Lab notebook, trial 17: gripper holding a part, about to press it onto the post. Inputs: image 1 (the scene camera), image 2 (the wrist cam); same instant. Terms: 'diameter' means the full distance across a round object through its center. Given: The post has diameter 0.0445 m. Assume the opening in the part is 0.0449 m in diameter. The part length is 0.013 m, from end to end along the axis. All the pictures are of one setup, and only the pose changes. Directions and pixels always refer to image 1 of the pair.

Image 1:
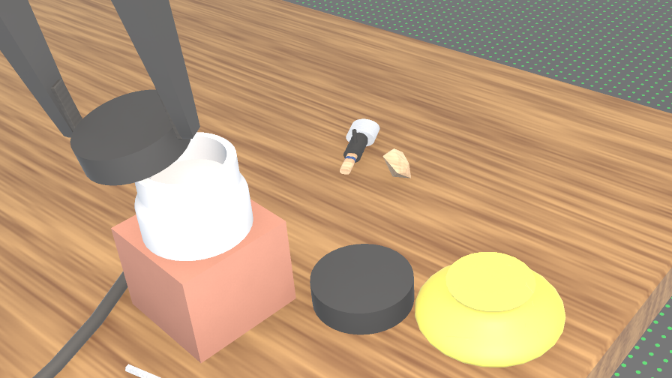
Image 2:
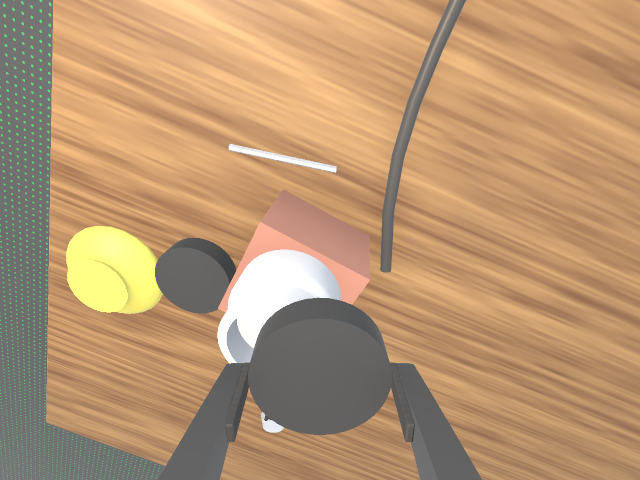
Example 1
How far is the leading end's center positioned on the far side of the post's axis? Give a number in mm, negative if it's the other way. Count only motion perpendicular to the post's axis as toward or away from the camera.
9.1

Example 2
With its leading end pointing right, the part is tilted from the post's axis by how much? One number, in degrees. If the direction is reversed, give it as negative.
10

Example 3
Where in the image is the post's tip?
(184, 159)

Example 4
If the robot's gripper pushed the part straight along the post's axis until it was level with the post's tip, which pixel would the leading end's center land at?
(139, 156)

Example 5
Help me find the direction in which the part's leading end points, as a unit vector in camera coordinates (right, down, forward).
[0.23, 0.75, 0.62]

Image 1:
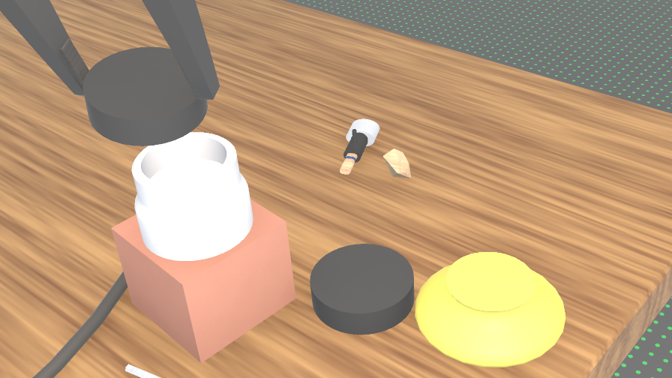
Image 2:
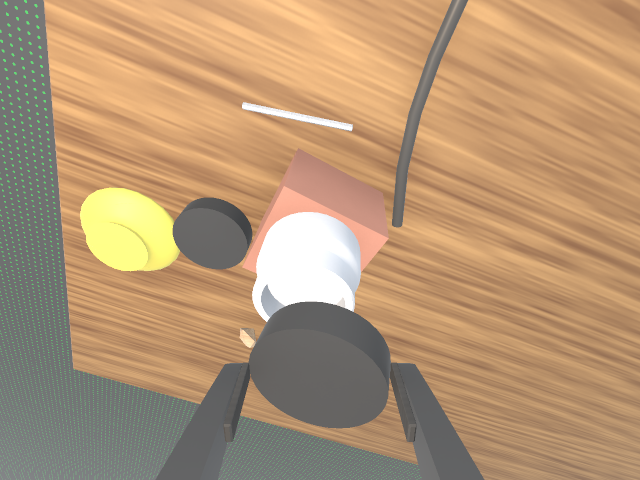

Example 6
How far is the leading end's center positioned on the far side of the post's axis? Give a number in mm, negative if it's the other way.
5.5

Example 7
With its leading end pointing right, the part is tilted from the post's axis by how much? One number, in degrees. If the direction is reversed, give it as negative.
-4

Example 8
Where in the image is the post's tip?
(184, 159)

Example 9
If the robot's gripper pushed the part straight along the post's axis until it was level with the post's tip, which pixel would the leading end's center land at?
(159, 157)

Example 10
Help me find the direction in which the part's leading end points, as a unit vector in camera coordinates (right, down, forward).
[-0.04, 0.72, 0.69]

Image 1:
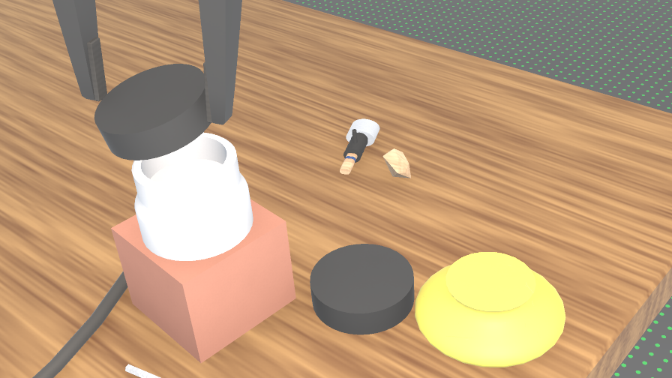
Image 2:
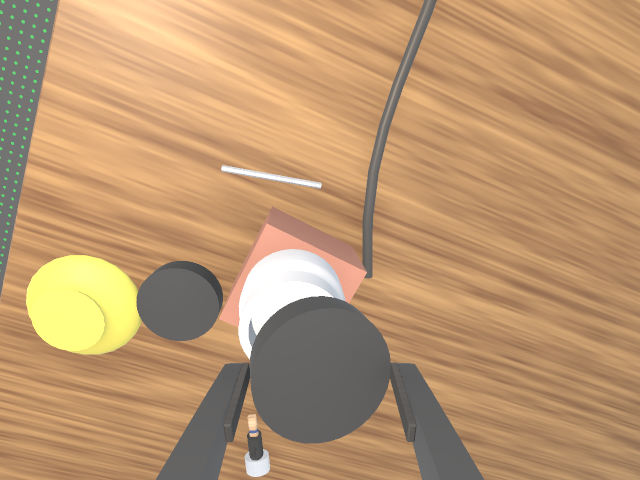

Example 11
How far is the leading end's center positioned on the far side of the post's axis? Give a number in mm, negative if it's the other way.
6.4

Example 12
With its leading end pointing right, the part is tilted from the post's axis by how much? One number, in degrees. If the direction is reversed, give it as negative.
12

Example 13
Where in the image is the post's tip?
(184, 159)

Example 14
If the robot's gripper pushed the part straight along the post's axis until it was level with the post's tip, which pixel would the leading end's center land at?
(169, 153)

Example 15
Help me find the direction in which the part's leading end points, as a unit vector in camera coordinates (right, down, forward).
[0.26, 0.74, 0.62]

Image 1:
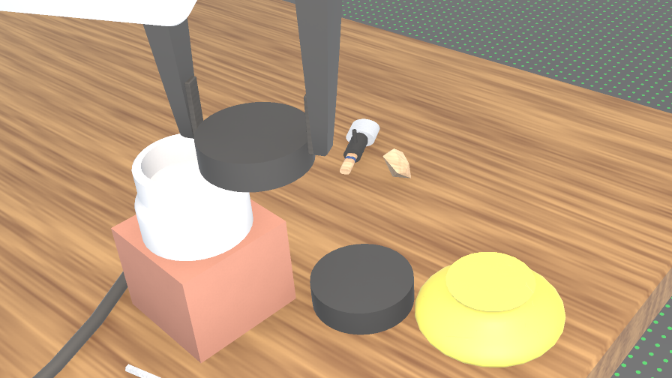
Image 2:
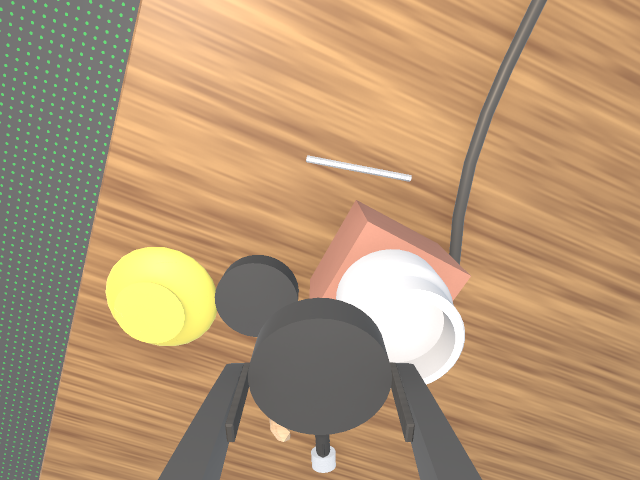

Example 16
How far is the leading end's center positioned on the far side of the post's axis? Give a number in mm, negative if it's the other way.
-14.2

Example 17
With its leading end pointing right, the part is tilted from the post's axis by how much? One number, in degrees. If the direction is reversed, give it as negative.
-1

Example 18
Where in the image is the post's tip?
(184, 159)

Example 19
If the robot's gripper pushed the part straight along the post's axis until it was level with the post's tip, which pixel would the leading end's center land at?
(258, 164)

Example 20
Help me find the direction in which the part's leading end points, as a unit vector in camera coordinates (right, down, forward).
[0.06, 0.82, 0.57]

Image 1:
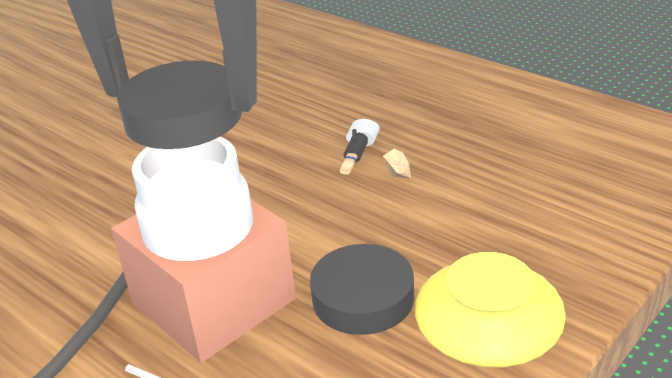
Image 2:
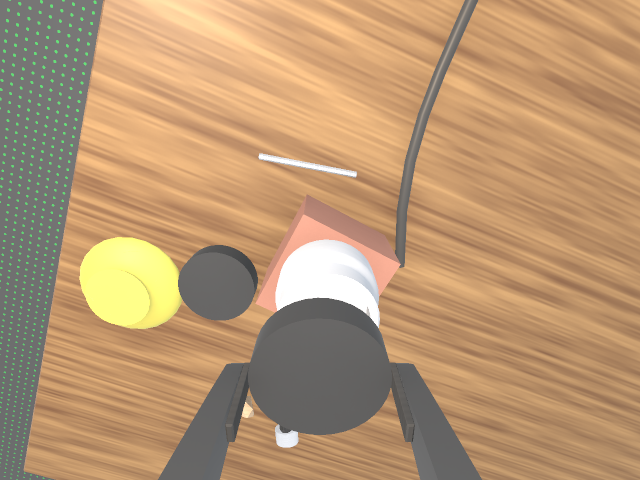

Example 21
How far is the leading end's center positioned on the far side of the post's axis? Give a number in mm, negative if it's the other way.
-1.2

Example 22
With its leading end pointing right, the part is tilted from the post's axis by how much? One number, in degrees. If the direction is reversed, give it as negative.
0

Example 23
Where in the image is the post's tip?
(184, 159)

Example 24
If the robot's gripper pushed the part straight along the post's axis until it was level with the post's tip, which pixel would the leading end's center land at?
(192, 159)

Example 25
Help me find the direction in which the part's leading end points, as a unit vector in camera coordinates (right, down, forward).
[0.07, 0.81, 0.58]
